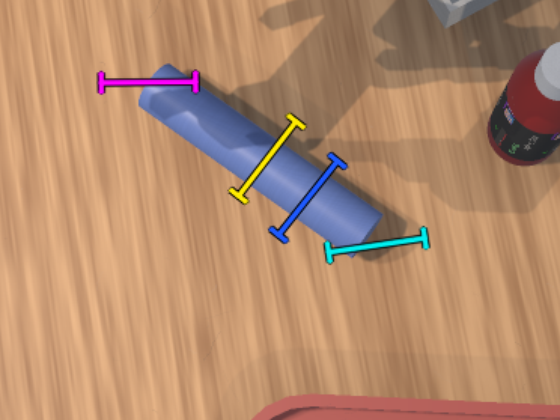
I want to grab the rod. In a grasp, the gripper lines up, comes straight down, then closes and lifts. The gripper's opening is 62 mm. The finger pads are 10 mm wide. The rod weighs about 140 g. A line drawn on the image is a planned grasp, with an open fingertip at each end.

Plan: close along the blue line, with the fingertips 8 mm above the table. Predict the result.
It's held firmly, and lifts cleanly.
